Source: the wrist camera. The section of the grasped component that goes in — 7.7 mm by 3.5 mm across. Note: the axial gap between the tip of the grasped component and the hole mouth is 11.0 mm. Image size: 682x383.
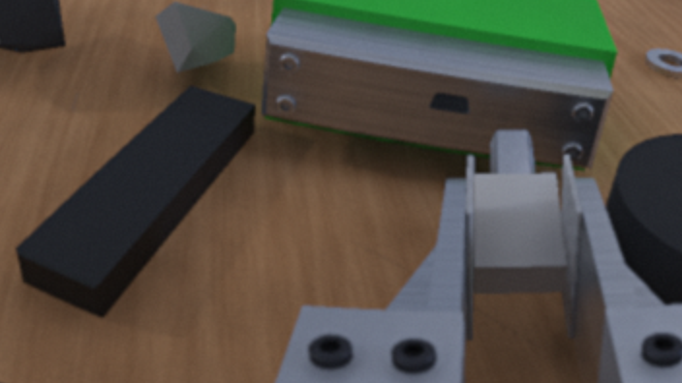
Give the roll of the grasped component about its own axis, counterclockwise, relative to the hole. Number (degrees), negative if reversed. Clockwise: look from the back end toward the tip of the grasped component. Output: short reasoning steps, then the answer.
Across its tip, its midline runs from (491, 137) to (531, 136)
Matched to the hole, that would run from (491, 134) to (531, 139)
So it's rolled about 10° counterclockwise
Final answer: 10

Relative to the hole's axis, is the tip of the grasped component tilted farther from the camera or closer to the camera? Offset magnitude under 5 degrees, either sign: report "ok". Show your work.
If it were straight, the grasped component would be seen about 31° from end-on
It's seen about 38° from end-on
Its back end leans 38 - 31 = 7° farther from the camera, so its tip points closer to the camera
Final answer: closer

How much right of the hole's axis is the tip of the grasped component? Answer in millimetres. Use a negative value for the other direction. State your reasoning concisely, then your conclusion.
Tip at (511, 137), hole at (450, 103)
Gap along the axis ≈ 11.0 mm
Pushed straight in, it lands at (509, 108)
Its miss has a component of 59.2 px right
Scale that way ≈ 5.08 px/mm
Offset = 59.2 / 5.08 = 11.7 mm
Final answer: 11.7

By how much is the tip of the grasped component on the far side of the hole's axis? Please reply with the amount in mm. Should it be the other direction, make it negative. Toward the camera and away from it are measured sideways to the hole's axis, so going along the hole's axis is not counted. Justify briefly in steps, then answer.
Tip at (511, 137), hole at (450, 103)
Gap along the axis ≈ 11.0 mm
Pushed straight in, it lands at (509, 108)
Its miss has a component of 5.1 px farther from the camera
Scale that way ≈ 4.43 px/mm
Offset = 5.1 / 4.43 = 1.2 mm
Final answer: 1.2

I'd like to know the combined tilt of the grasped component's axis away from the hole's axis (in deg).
8 degrees
